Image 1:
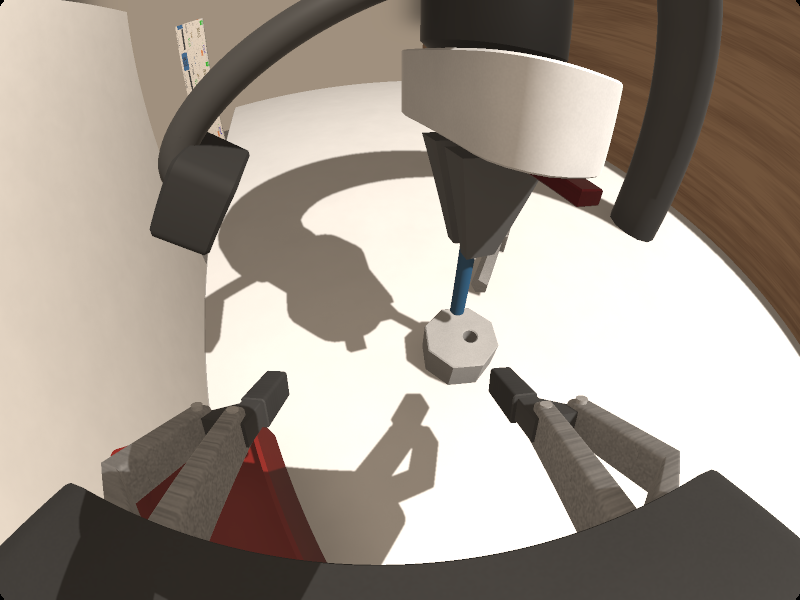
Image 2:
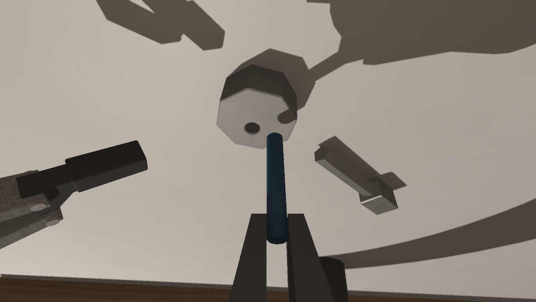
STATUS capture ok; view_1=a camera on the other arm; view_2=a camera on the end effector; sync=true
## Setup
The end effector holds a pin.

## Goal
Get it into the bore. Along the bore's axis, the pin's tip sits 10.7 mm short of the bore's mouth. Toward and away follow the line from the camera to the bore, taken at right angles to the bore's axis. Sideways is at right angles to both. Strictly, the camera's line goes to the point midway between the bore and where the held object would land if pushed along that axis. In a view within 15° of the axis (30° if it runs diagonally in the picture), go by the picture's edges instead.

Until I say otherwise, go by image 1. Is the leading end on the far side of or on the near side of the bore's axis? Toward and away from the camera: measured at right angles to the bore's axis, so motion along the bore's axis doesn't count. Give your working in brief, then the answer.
Image 1: leading end at [456, 311], bore at [470, 335]
Image 2: leading end at [274, 137], bore at [252, 128]
Let g be the gap along the axis, d the offset away from image 1's camera, and s the offset to the right in image 1
s ≈ -12.4 mm
In image 1 it looks 12.2 mm out along the axis: 0.61 g + 0.8 d + 0.04 s = 12.2
In image 2 it looks 13.0 mm across the axis (right is positive): 0.87 d - 0.5 s = 13.0
Solving: g = 10.6 mm, d = 7.8 mm
Answer: far side

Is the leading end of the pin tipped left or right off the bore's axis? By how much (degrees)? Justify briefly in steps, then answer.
Leading end at [456, 311]
30 mm back along its center line: [463, 274]
If it were straight, that would be at [464, 276]
The difference has a component of 2.0 px left
At about 1.77 px/mm, that's 2.0 / 1.77 = 1.1 mm
Its back end leans asin(1.1 / 30) = 2° that way, so its leading end points right
Answer: right, 2°

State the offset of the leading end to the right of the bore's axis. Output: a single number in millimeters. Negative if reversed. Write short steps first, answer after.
Leading end at [456, 311], bore at [470, 335]
Gap along the axis ≈ 10.7 mm
Pushed straight in, it lands at [454, 321]
Its miss has a component of 19.0 px left
Scale that way ≈ 1.53 px/mm
Offset = 19.0 / 1.53 = 12.4 mm
Answer: -12.4

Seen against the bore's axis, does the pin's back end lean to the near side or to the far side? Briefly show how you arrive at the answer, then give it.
Leading end at [456, 311]
30 mm back along its center line: [463, 274]
If it were straight, that would be at [464, 276]
The difference has a component of 1.9 px to the far side
At about 1.2 px/mm, that's 1.9 / 1.2 = 1.6 mm
Its back end leans asin(1.6 / 30) = 3° that way, so its leading end points to the near side
Answer: far side
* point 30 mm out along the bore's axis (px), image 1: [479, 305]
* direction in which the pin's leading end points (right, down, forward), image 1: [0.00, 0.71, 0.70]
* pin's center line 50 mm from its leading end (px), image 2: [276, 220]
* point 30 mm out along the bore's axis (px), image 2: [246, 168]
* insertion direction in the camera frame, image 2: [0.06, -0.76, 0.65]
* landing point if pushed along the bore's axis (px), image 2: [275, 124]

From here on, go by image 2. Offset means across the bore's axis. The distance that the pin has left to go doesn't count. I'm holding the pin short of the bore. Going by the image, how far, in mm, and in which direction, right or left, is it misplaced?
13.4 mm, right
